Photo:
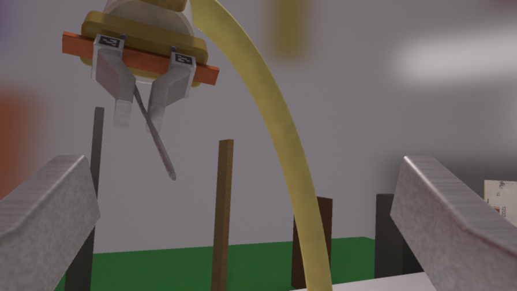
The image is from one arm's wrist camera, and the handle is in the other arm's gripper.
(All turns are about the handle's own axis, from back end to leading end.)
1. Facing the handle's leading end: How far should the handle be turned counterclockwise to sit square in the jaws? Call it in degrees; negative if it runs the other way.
-24
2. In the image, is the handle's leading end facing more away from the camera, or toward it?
Toward
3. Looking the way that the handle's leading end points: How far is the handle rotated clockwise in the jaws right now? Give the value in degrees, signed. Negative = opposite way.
24
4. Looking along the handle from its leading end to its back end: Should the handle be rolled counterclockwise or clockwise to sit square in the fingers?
Clockwise
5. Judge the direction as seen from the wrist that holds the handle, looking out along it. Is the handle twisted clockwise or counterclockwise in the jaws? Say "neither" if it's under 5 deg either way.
Clockwise
